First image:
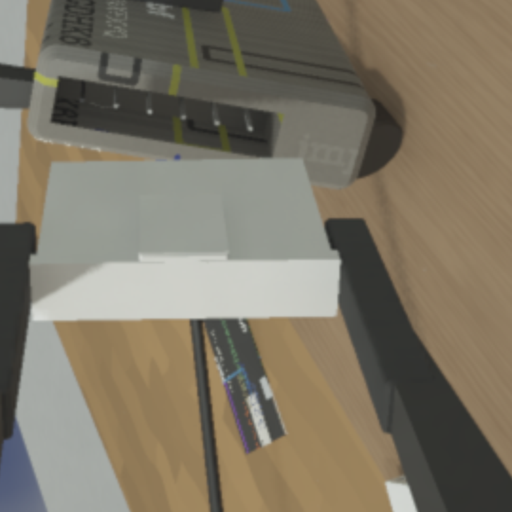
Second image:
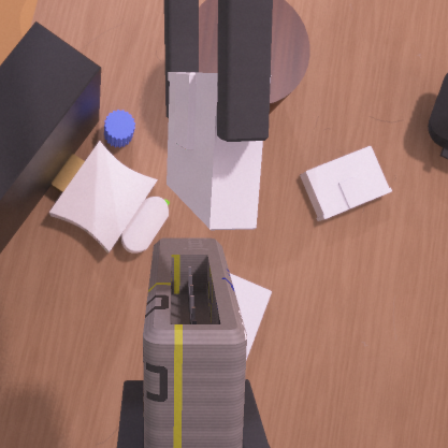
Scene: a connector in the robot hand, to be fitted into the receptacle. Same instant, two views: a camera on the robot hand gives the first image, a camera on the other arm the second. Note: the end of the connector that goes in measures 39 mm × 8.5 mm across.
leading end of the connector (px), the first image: (176, 182)
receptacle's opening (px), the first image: (166, 118)
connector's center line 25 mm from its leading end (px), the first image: (184, 284)
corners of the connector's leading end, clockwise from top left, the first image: (51, 161), (301, 157), (299, 204), (54, 207)
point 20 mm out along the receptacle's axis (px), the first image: (172, 177)
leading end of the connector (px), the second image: (204, 204)
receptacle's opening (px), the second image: (192, 283)
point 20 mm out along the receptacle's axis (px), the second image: (193, 192)
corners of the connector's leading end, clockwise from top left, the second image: (166, 185), (200, 185), (256, 229), (209, 230)
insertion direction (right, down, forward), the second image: [-0.01, 0.96, 0.27]
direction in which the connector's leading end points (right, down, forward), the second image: [-0.03, 0.96, 0.27]
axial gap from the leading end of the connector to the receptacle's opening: 17 mm
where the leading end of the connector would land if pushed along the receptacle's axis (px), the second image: (202, 281)
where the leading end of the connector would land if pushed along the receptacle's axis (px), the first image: (171, 131)
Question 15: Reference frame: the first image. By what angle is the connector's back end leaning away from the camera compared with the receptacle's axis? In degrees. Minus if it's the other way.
1
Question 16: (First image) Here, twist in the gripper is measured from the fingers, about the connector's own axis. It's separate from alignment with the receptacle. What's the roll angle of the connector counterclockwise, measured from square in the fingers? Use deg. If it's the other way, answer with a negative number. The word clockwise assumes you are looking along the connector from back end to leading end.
1
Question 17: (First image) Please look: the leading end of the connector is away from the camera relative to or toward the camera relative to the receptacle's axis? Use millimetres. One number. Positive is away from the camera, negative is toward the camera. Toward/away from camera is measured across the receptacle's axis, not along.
3
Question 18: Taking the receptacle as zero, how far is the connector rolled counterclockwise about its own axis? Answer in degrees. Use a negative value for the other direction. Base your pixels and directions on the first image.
12
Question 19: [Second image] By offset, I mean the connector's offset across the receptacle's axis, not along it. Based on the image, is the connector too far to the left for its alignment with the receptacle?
No
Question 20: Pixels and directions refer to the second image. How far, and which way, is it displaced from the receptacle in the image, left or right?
2 mm right
